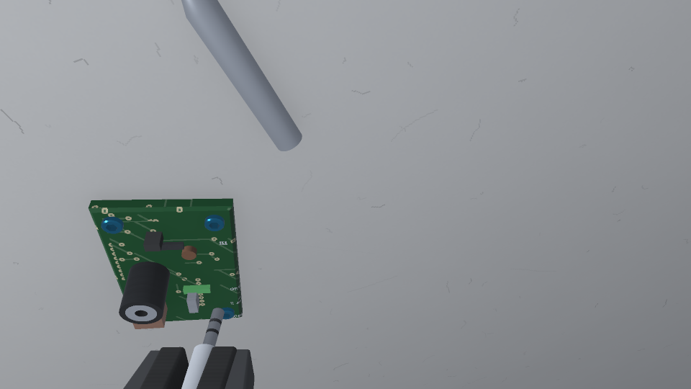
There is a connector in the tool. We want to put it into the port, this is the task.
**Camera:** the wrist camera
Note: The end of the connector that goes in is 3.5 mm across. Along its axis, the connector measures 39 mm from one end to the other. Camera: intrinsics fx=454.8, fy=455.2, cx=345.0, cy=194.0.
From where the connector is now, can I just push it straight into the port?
No. Tilt the connector's rear end 10 degrees right and 4 degrees farther from the camera, pivoting on its tip. Shift the connector 22.0 mm left and 10.4 mm farther from the camera. Then slide it straight in.
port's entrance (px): (141, 313)
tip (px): (218, 310)
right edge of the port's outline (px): (147, 313)
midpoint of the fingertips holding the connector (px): (202, 365)

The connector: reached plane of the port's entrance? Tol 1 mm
no
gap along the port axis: 3.8 mm
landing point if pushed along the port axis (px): (219, 299)
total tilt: 11 degrees
